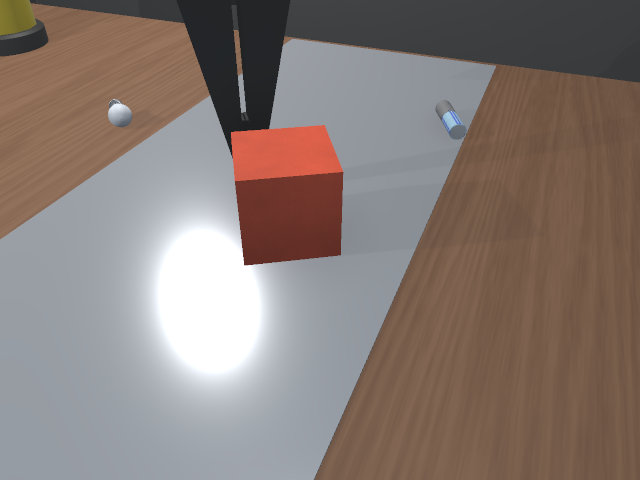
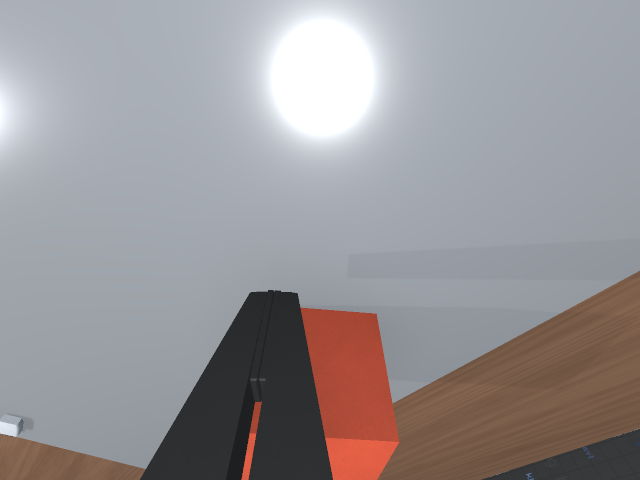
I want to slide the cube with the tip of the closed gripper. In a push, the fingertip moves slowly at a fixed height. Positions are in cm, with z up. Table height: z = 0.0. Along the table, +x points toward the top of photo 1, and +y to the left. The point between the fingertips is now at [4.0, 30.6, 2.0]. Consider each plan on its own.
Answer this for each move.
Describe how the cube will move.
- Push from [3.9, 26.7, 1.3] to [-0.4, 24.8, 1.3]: It slides, and turns clockwise by about 30° (seen from above).
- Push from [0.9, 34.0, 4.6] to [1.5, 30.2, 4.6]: It slides, and turns clockwise by about 20° (seen from above).
